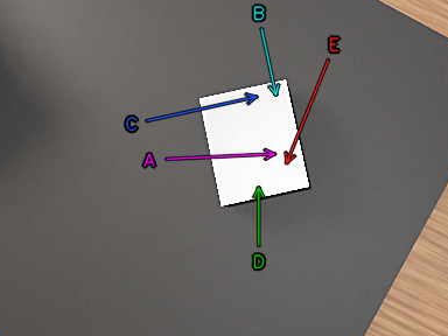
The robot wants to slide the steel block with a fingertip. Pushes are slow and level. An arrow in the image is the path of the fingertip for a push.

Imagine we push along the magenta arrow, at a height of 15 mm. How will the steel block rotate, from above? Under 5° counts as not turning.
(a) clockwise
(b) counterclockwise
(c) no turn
b
